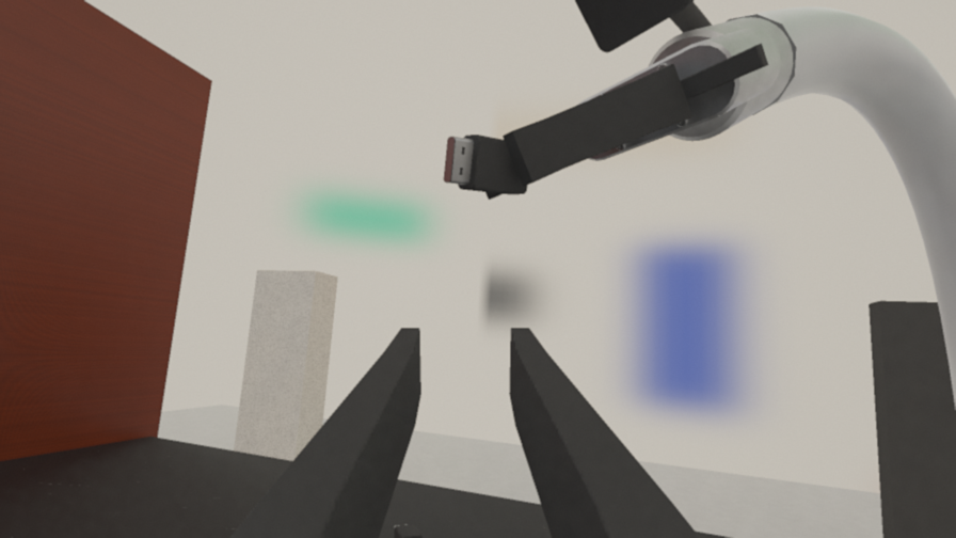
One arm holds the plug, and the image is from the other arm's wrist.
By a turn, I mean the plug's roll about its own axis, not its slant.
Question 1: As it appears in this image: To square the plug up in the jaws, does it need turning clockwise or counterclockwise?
counterclockwise
